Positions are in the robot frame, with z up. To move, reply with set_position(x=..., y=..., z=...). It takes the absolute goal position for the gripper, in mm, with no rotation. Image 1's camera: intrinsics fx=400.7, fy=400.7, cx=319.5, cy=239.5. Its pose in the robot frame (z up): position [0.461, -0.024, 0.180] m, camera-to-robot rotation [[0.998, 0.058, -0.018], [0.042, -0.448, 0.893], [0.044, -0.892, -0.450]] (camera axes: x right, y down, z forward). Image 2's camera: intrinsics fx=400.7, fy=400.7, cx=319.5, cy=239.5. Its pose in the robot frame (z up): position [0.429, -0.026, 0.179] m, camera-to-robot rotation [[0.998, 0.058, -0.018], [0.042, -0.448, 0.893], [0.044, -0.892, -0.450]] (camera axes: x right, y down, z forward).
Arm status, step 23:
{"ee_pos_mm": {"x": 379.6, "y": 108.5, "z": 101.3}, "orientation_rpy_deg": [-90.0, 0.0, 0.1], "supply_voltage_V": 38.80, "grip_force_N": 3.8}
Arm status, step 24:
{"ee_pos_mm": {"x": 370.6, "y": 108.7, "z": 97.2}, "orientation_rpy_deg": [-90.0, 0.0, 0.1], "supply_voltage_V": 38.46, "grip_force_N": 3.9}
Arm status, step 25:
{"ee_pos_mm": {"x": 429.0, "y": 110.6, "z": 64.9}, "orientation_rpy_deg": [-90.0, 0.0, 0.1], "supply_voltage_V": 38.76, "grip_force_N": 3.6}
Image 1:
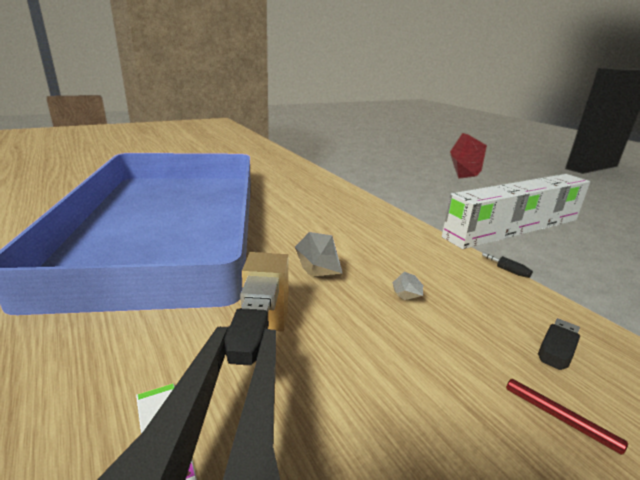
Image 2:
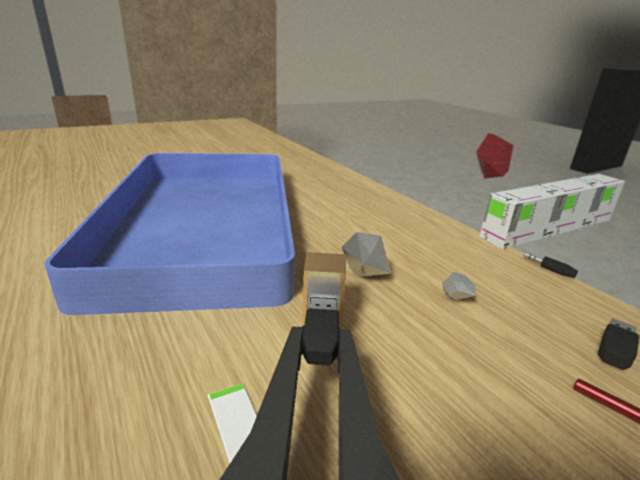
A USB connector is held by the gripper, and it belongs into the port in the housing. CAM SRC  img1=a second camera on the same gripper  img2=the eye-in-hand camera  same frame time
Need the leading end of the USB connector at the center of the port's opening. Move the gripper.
set_position(x=429.0, y=110.8, z=64.9)
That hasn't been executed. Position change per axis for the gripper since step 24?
{"x": 58.4, "y": 1.9, "z": -32.3}
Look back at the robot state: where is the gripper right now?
{"x": 429.0, "y": 110.6, "z": 64.9}
